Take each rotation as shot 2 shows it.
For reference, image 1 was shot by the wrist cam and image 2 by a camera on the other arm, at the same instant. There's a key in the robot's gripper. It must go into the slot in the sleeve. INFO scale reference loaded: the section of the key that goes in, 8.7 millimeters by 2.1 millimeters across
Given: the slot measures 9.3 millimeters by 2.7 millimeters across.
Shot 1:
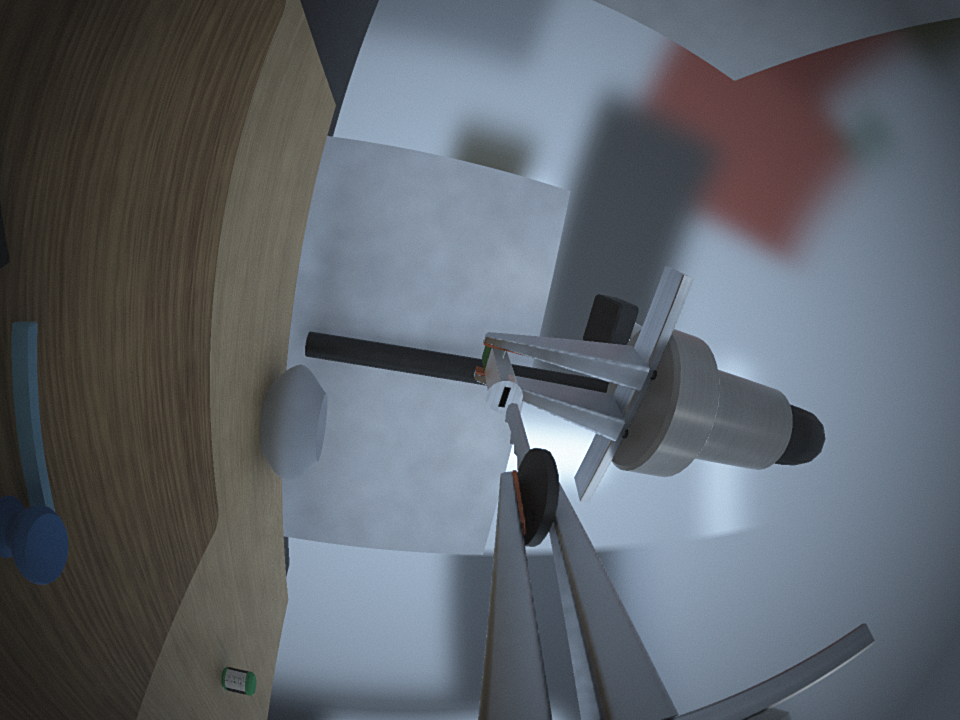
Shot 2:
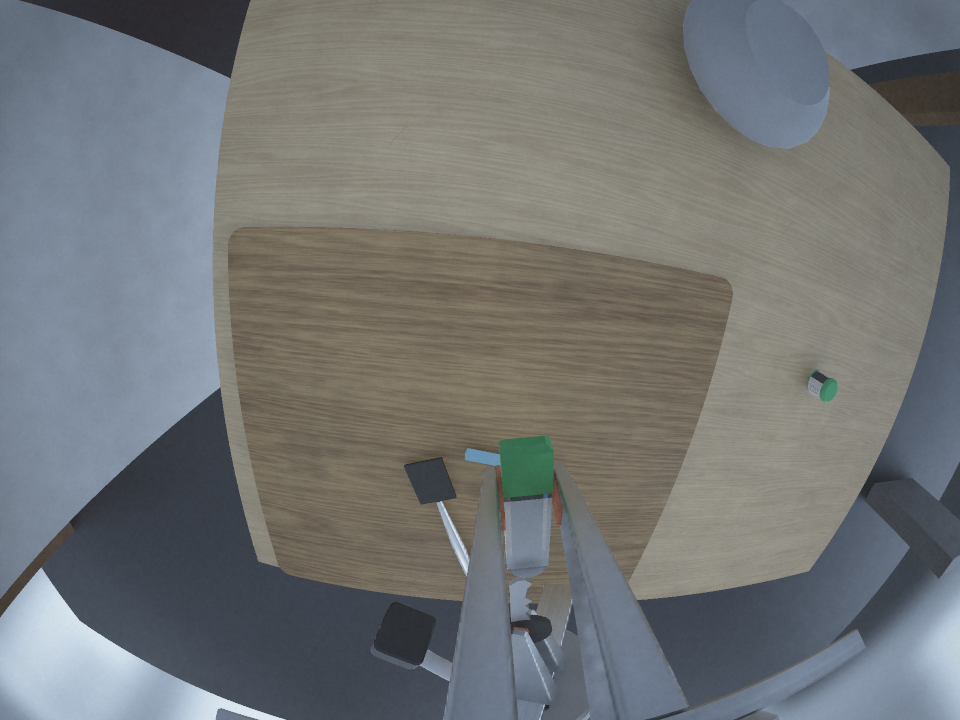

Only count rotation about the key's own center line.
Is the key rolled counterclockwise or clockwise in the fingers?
counterclockwise

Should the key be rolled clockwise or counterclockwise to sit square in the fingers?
clockwise
